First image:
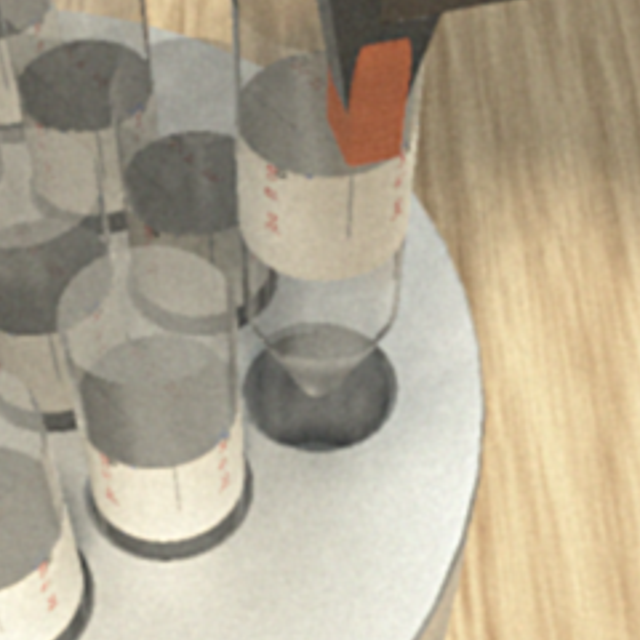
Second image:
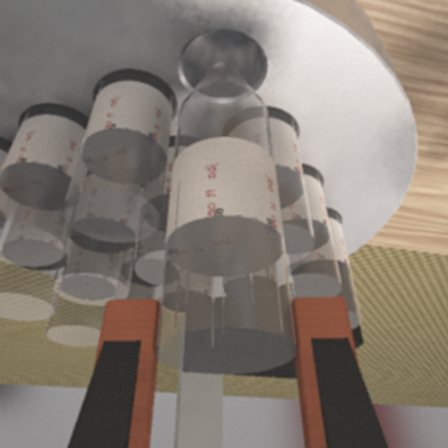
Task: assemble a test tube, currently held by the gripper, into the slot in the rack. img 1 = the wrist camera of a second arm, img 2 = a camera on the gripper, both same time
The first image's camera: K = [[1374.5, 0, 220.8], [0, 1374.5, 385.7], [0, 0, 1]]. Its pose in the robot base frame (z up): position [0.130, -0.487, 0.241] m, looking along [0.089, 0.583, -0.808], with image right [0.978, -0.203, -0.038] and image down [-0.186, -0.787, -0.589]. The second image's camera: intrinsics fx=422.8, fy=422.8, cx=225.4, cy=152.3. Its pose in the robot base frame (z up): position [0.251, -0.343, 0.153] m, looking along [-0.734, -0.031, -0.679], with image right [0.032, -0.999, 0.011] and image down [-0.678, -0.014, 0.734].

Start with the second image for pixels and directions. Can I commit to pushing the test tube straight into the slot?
Yes. It's lined up and straight, so slide it straight in.
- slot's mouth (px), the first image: (316, 385)
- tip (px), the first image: (318, 381)
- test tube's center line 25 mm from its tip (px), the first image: (320, 292)
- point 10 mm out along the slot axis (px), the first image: (317, 351)
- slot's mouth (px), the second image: (222, 68)
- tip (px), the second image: (222, 70)
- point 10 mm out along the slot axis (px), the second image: (222, 88)
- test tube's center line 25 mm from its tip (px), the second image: (223, 124)
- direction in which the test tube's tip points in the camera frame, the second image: [-0.01, -0.73, 0.68]
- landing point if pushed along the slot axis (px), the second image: (222, 68)
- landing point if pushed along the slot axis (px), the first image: (317, 385)
